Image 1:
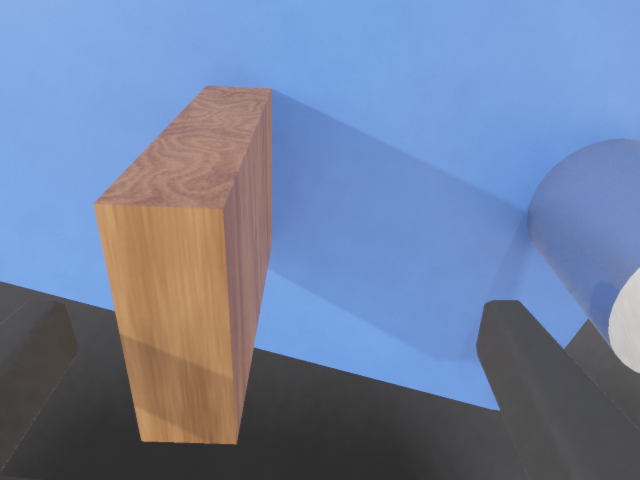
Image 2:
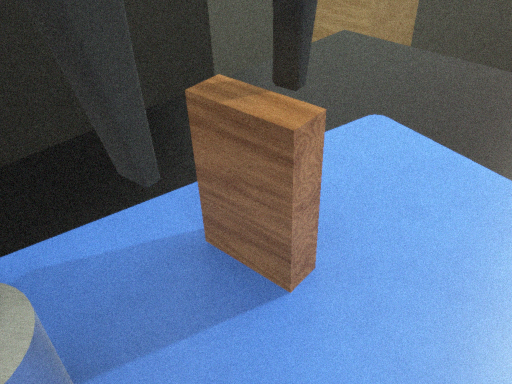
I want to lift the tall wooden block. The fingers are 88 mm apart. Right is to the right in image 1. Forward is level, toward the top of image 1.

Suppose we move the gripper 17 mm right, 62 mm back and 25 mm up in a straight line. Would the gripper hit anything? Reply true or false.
false
